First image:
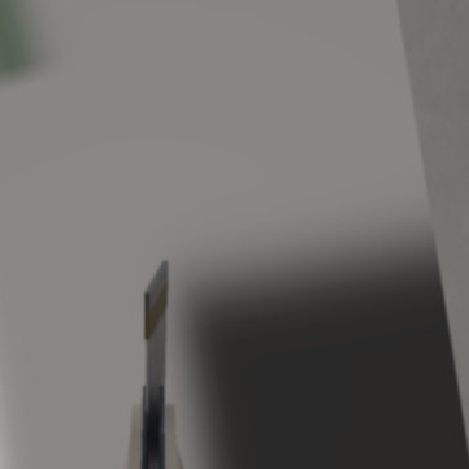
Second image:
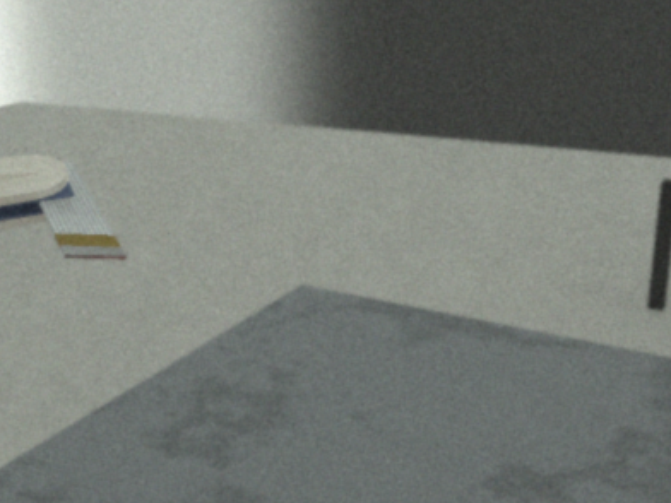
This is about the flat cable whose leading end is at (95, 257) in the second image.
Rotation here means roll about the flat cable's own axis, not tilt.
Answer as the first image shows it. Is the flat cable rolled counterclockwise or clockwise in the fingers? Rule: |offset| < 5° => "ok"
Clockwise
